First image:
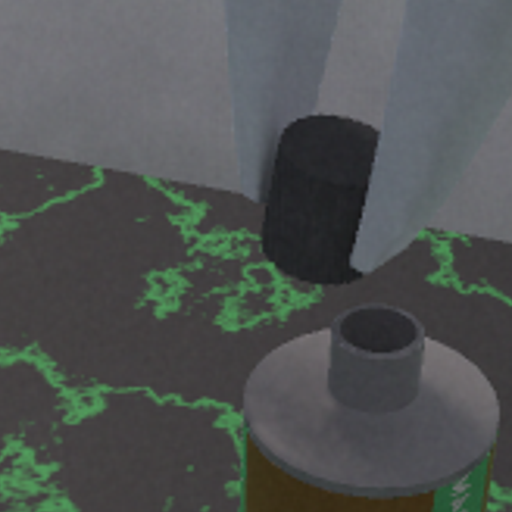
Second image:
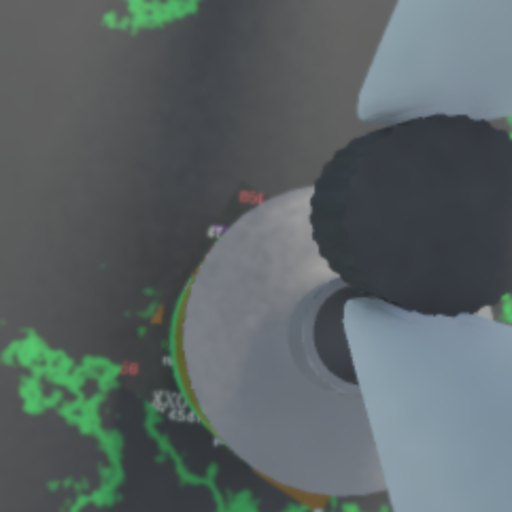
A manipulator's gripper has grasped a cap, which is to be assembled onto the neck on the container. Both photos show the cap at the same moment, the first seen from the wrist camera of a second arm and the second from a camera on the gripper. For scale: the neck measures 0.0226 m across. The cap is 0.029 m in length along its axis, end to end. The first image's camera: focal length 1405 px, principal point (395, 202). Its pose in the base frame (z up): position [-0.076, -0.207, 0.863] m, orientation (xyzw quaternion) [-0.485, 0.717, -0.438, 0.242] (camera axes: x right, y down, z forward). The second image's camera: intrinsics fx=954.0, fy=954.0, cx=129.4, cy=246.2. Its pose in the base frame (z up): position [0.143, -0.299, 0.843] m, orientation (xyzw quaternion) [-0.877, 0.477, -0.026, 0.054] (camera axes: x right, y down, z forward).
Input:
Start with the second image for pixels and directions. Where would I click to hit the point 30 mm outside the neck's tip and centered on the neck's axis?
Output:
(412, 328)

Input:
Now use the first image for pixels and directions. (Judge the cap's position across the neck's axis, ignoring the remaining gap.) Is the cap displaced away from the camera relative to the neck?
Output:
Yes

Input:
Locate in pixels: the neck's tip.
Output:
(378, 329)

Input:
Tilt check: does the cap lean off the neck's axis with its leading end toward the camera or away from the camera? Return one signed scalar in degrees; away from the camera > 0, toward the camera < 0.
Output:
6

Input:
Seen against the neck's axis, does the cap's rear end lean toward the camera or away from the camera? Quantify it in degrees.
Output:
Toward, 6°

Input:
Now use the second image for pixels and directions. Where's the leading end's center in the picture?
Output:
(393, 213)

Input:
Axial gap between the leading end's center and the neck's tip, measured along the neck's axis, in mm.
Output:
14 mm

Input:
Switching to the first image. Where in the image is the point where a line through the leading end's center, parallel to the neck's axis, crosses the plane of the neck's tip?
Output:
(315, 296)

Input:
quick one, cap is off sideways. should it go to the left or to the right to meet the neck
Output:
to the right

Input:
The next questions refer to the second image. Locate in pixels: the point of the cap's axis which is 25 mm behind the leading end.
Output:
(437, 215)

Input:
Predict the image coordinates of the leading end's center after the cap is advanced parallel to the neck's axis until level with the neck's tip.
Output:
(372, 225)

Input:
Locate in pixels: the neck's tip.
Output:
(364, 334)

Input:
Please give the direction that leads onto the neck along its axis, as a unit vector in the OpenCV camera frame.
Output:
[0.01, 0.12, 0.99]

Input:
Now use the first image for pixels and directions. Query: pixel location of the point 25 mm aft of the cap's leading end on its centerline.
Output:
(337, 163)

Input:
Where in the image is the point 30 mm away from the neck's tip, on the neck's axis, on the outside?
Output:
(388, 222)

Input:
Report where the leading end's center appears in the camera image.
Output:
(318, 246)

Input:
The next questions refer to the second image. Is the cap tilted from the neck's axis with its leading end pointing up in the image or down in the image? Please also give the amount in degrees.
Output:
Up, 10°

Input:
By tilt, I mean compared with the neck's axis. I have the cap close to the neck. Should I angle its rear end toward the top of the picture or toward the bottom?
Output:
Top
